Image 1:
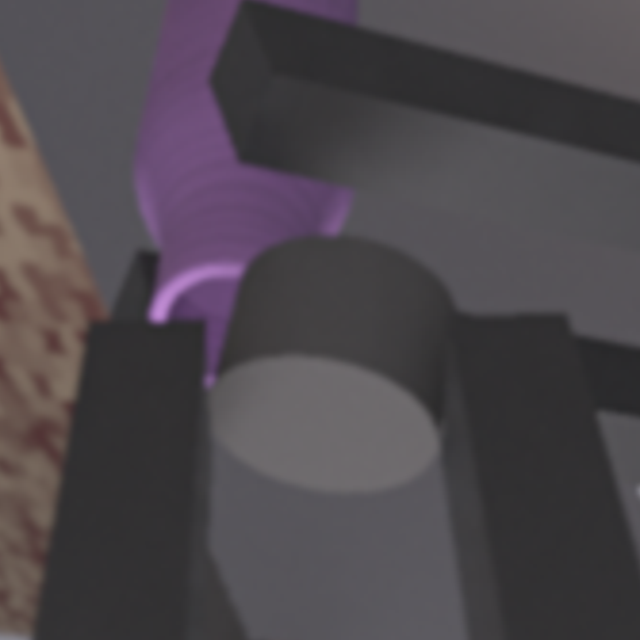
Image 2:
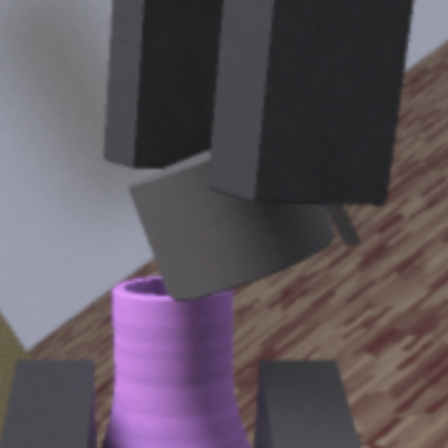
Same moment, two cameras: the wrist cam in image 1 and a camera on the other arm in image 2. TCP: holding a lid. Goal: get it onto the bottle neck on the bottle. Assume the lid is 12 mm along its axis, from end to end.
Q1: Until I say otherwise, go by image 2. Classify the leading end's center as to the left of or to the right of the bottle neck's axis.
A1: right

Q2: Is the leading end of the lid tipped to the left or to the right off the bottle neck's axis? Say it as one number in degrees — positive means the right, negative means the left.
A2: 19

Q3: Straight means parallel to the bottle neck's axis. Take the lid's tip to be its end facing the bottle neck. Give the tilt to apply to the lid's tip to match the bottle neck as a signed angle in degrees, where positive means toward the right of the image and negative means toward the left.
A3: -19°

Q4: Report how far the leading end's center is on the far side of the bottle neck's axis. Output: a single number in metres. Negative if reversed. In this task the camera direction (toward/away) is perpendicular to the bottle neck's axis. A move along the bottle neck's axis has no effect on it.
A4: -0.007

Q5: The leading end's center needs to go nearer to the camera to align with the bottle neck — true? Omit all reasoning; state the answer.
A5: no
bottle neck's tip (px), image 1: (227, 328)
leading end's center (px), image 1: (347, 305)
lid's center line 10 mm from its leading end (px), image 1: (325, 403)
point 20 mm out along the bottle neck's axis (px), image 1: (211, 478)
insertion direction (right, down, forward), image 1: [0.05, -0.62, 0.78]
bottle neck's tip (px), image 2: (172, 286)
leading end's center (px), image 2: (251, 268)
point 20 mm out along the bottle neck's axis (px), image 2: (168, 101)
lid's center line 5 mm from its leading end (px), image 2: (235, 223)
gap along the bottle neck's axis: 0.003 m
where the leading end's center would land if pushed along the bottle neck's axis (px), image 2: (251, 297)
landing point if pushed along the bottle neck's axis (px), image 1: (347, 284)

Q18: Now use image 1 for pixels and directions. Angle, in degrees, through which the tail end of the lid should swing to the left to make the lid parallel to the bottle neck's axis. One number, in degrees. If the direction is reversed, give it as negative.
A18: -8

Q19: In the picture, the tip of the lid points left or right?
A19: right
